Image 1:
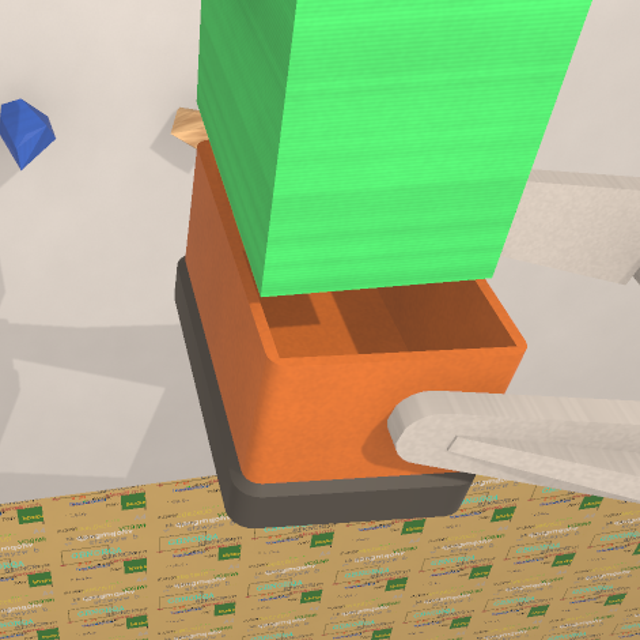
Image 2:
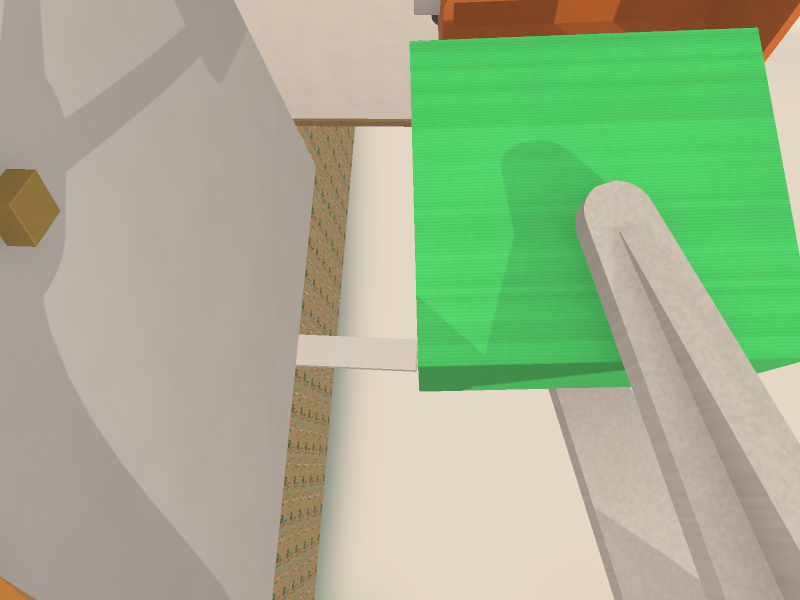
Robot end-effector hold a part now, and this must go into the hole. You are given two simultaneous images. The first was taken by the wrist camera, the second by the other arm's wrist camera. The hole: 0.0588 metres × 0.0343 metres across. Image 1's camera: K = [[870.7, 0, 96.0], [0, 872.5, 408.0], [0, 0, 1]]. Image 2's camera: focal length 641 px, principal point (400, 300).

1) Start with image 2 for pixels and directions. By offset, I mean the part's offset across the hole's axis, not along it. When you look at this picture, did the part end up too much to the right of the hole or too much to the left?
left
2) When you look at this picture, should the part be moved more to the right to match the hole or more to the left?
right
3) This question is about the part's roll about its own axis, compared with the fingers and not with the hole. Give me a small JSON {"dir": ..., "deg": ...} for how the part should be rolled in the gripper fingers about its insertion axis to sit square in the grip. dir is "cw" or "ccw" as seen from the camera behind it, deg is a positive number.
{"dir": "cw", "deg": 4}
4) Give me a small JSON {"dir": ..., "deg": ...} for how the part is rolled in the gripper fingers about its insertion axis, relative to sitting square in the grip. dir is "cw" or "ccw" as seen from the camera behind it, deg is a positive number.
{"dir": "ccw", "deg": 4}
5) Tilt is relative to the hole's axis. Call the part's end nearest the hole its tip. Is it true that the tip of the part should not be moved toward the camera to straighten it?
Yes
